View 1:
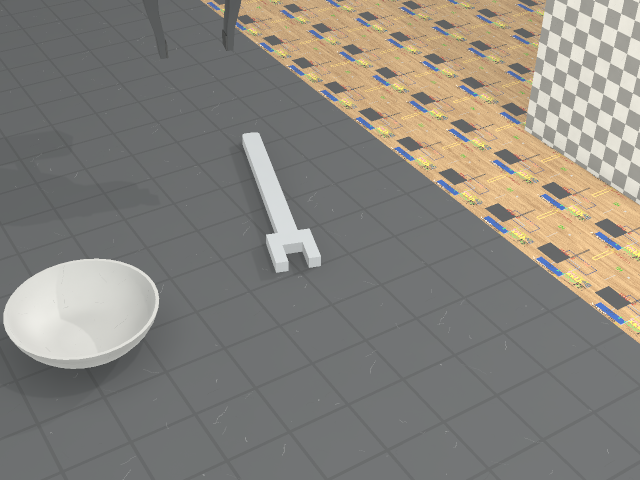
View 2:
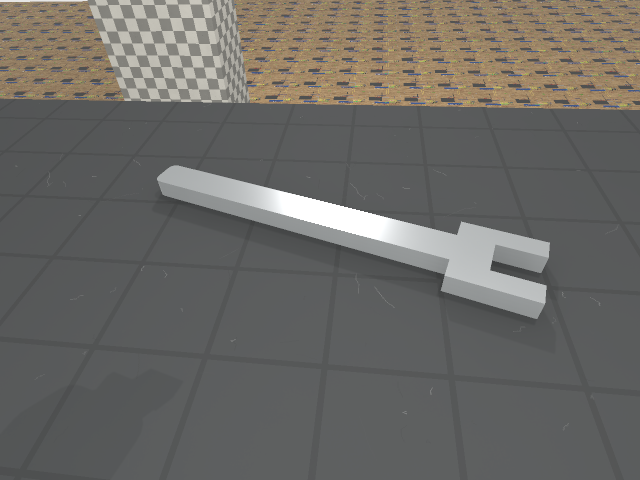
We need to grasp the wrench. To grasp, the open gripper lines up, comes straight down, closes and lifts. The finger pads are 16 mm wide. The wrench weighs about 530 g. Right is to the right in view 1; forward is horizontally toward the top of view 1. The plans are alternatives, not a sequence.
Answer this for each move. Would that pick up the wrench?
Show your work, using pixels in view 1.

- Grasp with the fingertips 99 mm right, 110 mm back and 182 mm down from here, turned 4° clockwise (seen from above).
Open fingertips: (272, 282) and (327, 274)
Their height above the table: 3 mm
Way in: clear.
Between the pads: nothing. They close 9 mm to the side of it.
Answer: No

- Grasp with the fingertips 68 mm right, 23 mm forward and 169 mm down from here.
Open fingertips: (248, 193) and (297, 185)
Their height above the table: 16 mm
Way in: clear.
Between the pads: nothing. They close 4 mm short of it.
Answer: No

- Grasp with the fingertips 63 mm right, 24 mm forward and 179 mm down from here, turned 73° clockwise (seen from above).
Open fingertips: (255, 184) and (282, 208)
Their height above the table: 6 mm
Way in: a finger hits the wrench at (286, 202).
Answer: No

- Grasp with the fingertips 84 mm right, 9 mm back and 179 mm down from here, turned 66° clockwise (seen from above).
Open fingertips: (270, 202) and (303, 226)
Their height above the table: 6 mm
Way in: a finger hits the wrench at (276, 195).
Answer: No
